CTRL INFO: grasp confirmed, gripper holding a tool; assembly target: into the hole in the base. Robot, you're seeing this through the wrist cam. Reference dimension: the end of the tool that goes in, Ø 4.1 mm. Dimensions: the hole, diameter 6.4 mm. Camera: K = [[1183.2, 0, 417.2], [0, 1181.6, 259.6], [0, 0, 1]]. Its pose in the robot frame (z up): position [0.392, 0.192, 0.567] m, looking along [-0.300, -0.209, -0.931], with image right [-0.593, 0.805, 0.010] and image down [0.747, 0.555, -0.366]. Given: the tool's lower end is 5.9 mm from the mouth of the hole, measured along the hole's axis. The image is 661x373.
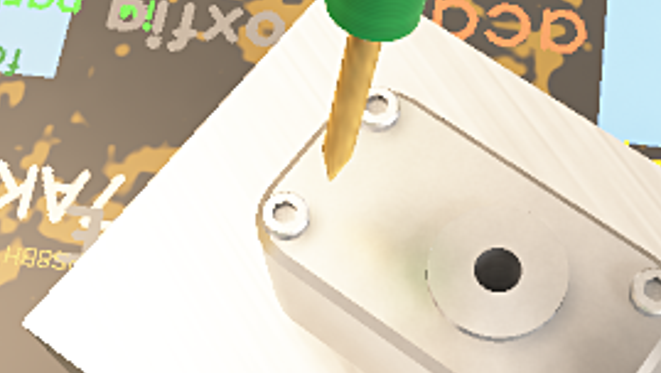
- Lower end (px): (330, 179)
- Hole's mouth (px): (498, 269)
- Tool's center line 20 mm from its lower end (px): (355, 75)
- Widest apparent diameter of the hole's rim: 48 px
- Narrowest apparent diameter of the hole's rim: 44 px
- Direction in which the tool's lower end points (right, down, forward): [-0.21, 0.55, 0.81]
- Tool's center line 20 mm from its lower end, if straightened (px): (320, 105)
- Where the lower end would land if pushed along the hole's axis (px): (333, 197)
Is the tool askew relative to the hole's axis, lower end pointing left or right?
Left
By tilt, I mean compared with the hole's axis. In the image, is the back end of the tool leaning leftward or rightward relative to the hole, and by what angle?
Rightward, 11°
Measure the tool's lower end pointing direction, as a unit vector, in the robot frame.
[0.30, -0.03, -0.95]
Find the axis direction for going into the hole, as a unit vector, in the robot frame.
[0.00, 0.00, -1.00]
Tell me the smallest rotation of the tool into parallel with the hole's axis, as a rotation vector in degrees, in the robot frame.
[2, 17, 0]
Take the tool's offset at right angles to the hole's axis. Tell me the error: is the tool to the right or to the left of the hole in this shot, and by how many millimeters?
To the left, 22.4 millimeters
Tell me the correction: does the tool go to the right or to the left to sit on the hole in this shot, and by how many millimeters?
To the right, 22.4 millimeters
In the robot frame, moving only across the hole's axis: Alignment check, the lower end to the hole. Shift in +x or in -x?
-x
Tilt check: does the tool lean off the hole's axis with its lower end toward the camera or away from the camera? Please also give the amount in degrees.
Toward, 13 degrees
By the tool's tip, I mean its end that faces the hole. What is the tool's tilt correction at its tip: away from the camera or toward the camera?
The tip needs 13° away from the camera.
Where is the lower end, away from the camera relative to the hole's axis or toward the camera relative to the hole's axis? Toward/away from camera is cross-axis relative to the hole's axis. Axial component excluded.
Away
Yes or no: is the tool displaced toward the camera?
No
